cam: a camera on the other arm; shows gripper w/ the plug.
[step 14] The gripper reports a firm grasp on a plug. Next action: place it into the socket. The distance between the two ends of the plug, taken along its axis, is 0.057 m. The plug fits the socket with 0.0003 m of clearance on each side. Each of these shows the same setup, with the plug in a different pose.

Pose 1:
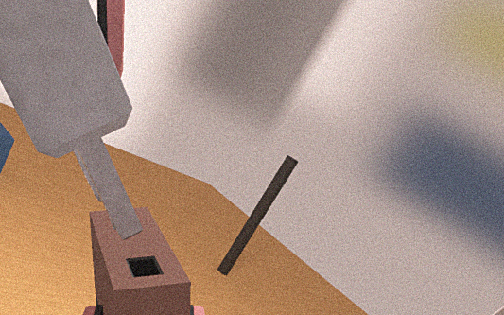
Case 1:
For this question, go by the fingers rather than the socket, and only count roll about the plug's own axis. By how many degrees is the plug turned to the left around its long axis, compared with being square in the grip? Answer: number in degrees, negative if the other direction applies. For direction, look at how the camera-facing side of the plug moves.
-16

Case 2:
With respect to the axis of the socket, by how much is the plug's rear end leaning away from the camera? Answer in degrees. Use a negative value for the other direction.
-3
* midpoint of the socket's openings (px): (133, 241)
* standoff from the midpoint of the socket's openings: 5.6 mm

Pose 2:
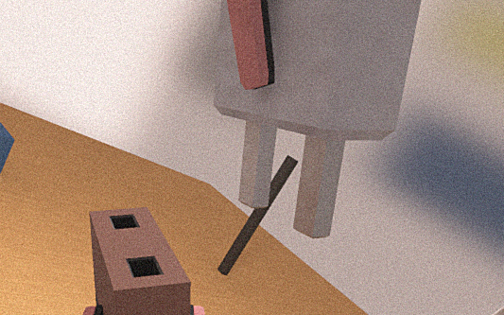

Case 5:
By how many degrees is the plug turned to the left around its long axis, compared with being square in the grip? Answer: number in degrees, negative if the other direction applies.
+8

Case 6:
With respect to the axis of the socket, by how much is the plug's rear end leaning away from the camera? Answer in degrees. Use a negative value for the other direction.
+6
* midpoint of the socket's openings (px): (133, 241)
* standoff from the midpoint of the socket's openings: 1.3 mm

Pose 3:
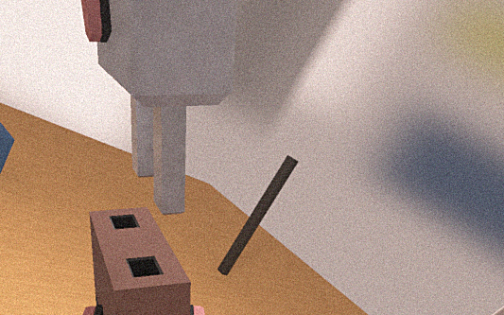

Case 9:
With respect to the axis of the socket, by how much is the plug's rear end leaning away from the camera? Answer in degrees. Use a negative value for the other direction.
0
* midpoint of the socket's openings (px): (133, 241)
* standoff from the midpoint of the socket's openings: 9.4 mm

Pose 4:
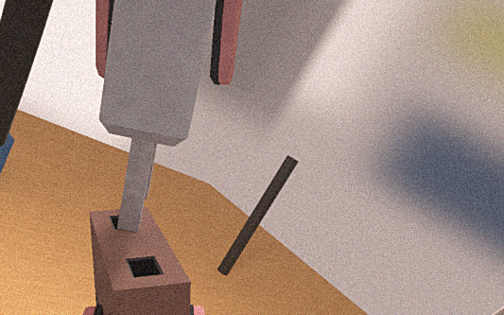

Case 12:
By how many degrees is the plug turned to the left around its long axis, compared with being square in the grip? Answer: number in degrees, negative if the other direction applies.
-10

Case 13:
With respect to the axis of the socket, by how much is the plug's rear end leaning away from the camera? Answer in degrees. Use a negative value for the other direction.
+1
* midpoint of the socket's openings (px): (133, 241)
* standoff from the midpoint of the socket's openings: 1.7 mm

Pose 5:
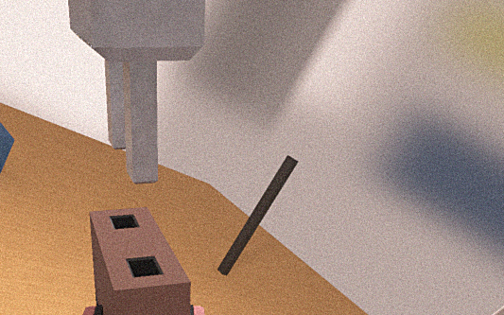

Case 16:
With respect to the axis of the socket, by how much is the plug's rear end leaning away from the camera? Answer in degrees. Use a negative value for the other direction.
0
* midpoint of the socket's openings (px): (133, 241)
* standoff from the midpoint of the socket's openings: 16.0 mm

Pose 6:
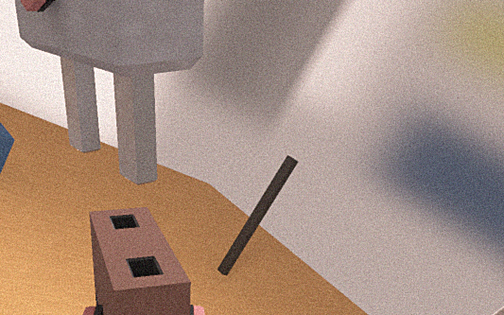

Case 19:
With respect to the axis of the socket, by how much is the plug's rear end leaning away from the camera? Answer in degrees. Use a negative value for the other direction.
-2
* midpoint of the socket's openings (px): (133, 241)
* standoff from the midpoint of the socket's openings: 14.2 mm

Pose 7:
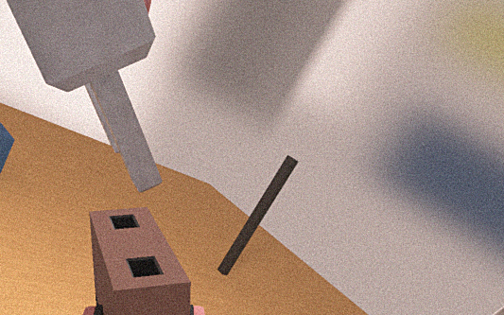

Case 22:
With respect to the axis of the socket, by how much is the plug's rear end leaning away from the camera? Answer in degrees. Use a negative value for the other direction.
-5
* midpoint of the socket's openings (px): (133, 241)
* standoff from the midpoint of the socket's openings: 16.5 mm
